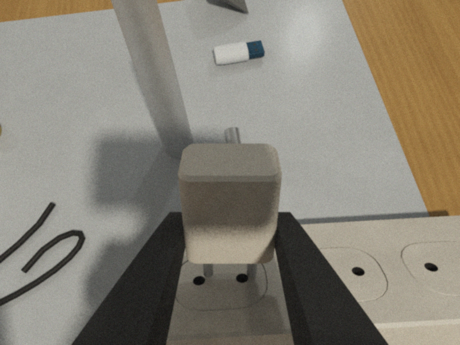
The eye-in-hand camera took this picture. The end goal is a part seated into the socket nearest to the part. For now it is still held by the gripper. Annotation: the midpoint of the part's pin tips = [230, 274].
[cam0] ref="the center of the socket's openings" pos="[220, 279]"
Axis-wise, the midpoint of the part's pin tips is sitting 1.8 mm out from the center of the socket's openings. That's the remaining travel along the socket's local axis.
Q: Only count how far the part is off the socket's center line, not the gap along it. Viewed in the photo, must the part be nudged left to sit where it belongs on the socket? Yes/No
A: Yes
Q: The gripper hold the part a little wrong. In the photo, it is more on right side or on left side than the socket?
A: Right side
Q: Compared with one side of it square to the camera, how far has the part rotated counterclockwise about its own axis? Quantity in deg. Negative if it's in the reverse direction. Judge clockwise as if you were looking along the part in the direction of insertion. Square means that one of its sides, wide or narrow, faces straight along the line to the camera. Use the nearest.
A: 0.0
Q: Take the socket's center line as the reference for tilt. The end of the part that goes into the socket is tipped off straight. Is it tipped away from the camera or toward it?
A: away
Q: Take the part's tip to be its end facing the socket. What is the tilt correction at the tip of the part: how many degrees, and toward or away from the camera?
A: 5.1° toward the camera
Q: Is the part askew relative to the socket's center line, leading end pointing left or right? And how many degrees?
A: 2.4° left
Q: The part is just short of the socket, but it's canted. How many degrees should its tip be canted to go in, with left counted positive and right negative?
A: -2.4°
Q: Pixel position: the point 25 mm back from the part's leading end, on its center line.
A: [230, 233]
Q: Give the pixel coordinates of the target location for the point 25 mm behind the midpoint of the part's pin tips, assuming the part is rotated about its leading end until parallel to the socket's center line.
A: [227, 229]
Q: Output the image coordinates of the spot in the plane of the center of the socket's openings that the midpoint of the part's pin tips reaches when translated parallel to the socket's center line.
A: [230, 277]
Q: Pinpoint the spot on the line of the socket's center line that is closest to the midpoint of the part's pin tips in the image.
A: [220, 276]
